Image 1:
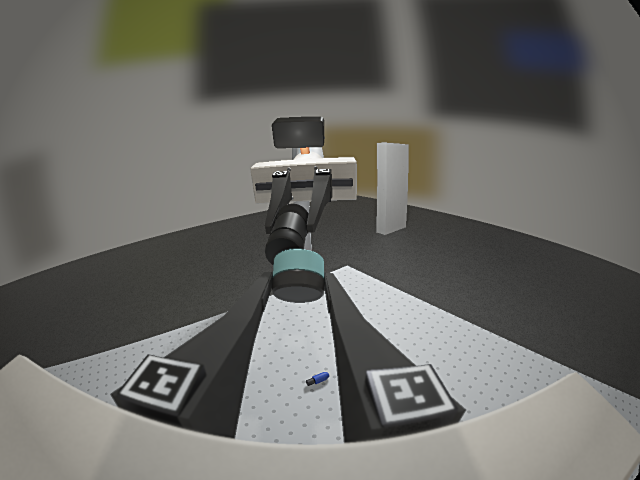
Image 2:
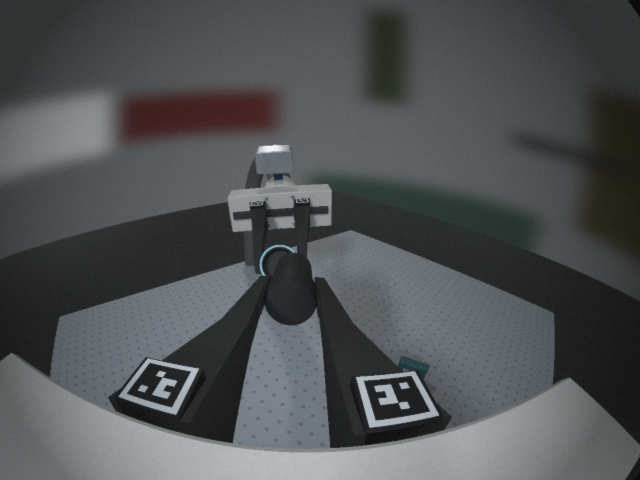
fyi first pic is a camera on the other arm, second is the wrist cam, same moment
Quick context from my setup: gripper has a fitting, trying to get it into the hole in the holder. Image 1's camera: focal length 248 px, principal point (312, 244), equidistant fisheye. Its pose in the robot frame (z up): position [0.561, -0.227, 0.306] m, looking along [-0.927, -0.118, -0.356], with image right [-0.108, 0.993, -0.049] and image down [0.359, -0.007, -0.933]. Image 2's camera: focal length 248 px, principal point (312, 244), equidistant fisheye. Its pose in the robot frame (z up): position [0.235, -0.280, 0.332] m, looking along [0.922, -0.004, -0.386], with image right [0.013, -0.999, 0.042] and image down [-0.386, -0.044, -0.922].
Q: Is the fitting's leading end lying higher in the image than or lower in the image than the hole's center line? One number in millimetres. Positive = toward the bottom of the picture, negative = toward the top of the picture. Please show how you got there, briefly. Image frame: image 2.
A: Tip at (294, 268), hole at (279, 264)
Gap along the axis ≈ 8.6 mm
Pushed straight in, it lands at (294, 270)
Its miss has a component of 5.9 px toward the bottom of the picture
Scale that way ≈ 1.21 px/mm
Offset = 5.9 / 1.21 = 4.9 mm
=> 4.9
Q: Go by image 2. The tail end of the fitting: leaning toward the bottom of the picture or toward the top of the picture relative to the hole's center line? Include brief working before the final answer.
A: Tip at (294, 268)
50 mm back along its center line: (291, 295)
If it were straight, that would be at (293, 255)
The difference has a component of 39.4 px toward the bottom of the picture
At about 1.69 px/mm, that's 39.4 / 1.69 = 23.3 mm
Its tail end leans asin(23.3 / 50) = 28° that way, so its tip points toward the top of the picture
=> Down
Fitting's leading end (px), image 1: (283, 254)
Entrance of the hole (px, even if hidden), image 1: (298, 261)
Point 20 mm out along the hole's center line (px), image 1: (299, 236)
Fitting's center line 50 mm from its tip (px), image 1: (292, 223)
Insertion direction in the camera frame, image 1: [0.00, 0.85, -0.52]
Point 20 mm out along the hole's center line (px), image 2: (277, 259)
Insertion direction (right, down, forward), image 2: [-0.07, 0.25, 0.96]
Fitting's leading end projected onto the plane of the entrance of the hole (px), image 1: (282, 265)
